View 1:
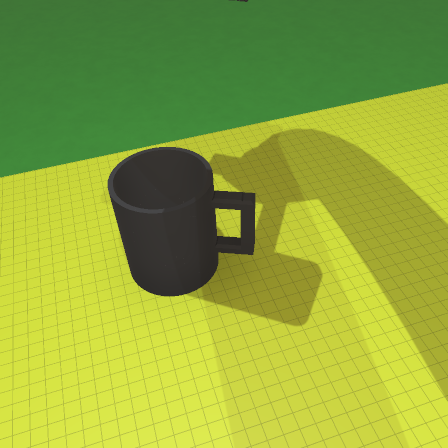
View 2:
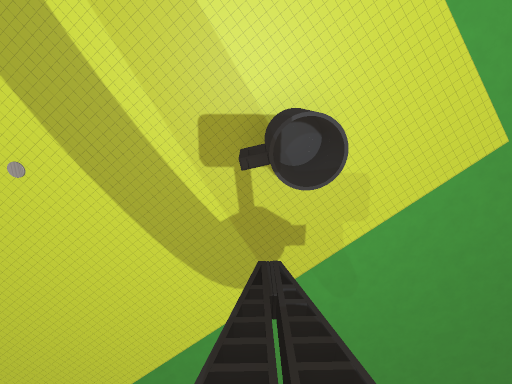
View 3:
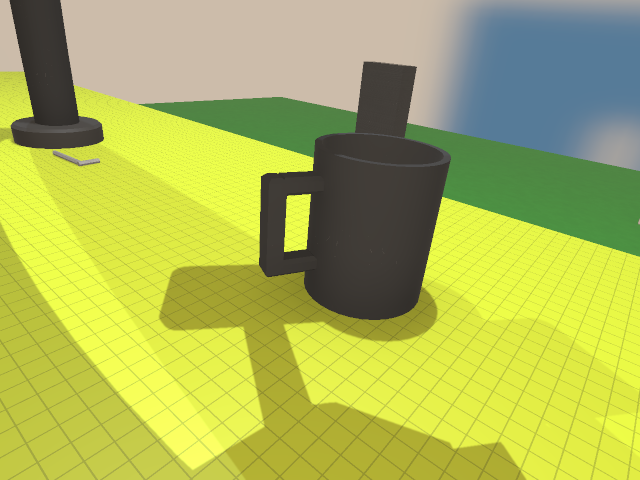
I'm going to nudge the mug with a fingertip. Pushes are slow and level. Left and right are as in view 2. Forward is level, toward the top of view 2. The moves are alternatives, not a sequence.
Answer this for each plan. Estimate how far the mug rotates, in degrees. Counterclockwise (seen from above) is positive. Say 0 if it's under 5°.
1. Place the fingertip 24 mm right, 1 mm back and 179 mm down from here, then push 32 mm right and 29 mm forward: 43
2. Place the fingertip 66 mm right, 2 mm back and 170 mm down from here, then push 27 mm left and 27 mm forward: -23
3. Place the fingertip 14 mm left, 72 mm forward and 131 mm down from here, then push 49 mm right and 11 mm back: -31
